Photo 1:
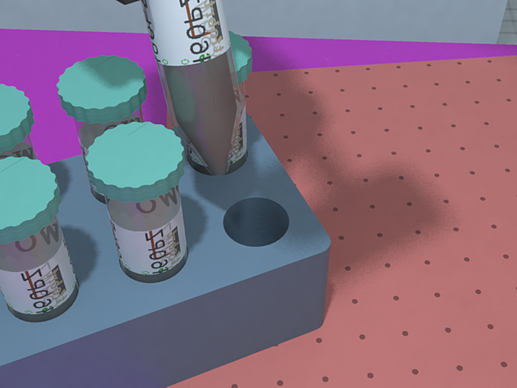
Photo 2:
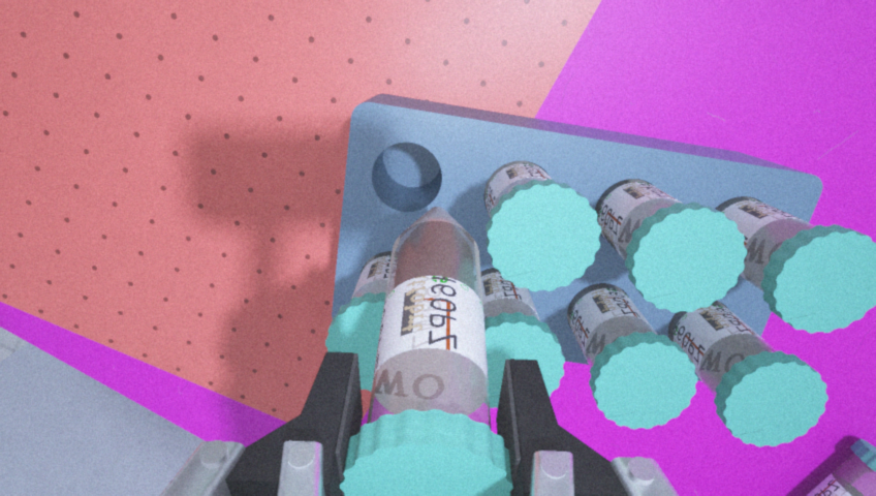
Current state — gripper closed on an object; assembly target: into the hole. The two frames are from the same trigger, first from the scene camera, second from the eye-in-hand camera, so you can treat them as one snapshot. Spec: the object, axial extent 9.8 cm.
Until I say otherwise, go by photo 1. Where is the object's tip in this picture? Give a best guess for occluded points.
(219, 171)
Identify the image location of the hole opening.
(256, 221)
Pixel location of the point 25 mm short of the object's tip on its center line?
(206, 112)
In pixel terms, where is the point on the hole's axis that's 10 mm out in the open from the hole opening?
(255, 204)
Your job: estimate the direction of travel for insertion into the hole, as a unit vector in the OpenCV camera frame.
[0.01, 0.69, 0.72]
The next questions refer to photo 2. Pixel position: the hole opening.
(406, 177)
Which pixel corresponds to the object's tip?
(437, 214)
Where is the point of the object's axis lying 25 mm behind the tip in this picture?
(435, 260)
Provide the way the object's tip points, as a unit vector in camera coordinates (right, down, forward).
[0.02, -0.61, 0.79]
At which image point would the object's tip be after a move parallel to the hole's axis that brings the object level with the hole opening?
(437, 194)
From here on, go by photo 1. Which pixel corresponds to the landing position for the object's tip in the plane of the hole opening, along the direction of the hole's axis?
(223, 223)
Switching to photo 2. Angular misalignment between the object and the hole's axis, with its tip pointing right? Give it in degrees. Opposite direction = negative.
1
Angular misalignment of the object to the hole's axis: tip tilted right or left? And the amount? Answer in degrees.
1° right
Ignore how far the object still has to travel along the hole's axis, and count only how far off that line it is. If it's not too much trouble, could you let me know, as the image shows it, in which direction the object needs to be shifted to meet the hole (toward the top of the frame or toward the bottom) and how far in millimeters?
Toward the top of the frame, 6 mm
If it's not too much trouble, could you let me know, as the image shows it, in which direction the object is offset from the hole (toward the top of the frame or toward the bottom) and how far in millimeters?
Toward the bottom of the frame, 6 mm
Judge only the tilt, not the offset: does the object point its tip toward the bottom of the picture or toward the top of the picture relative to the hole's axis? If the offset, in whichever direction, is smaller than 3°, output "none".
up
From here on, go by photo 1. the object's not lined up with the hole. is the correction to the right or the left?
to the right
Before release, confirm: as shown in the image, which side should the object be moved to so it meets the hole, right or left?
Right
